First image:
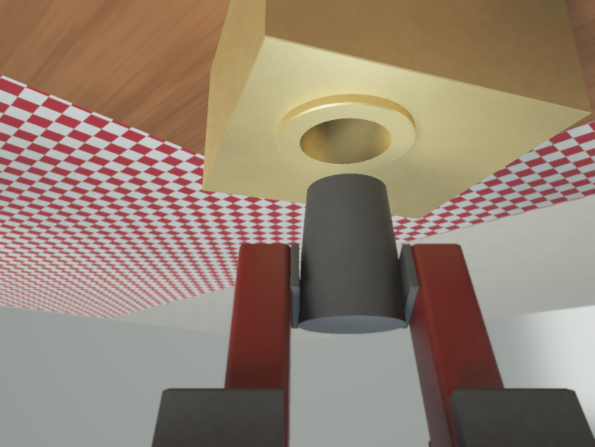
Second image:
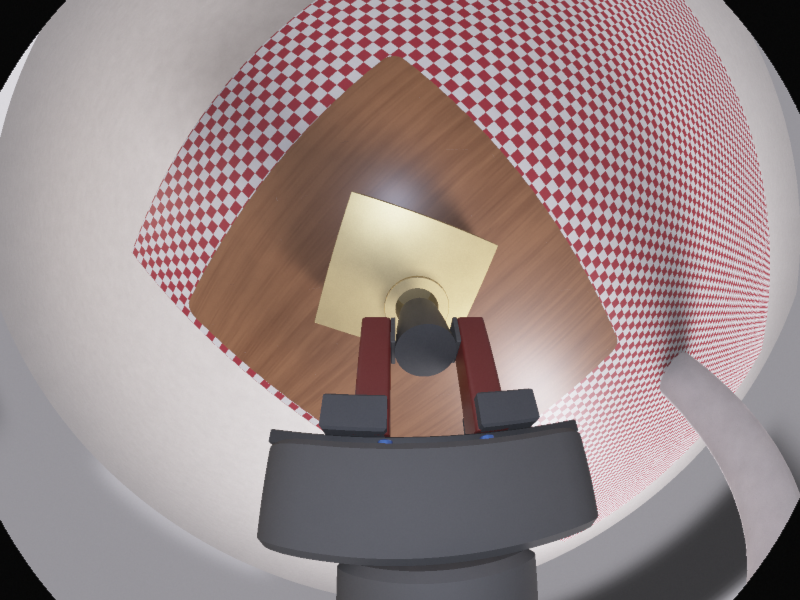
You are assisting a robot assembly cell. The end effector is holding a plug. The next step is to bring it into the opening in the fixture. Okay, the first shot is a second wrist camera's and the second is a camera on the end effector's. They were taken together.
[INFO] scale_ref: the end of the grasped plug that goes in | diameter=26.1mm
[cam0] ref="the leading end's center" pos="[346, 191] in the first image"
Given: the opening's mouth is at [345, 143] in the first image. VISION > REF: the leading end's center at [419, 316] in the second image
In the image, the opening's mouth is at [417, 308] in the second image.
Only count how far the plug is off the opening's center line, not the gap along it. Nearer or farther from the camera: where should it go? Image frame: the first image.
nearer

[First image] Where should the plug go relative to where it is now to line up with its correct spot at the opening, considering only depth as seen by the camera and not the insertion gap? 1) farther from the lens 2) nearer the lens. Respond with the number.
2

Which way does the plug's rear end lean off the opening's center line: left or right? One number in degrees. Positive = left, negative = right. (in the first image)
0

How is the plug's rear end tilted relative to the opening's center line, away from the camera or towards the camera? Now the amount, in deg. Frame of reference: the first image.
towards, 1°
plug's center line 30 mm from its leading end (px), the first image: [350, 294]
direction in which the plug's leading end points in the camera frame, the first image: [0.00, -0.93, 0.36]
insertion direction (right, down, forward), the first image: [0.00, -0.94, 0.35]
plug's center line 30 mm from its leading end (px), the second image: [424, 342]
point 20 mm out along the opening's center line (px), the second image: [419, 322]
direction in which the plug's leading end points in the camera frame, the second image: [0.00, -0.38, 0.93]
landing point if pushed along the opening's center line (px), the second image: [417, 306]
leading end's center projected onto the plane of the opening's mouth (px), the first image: [344, 145]
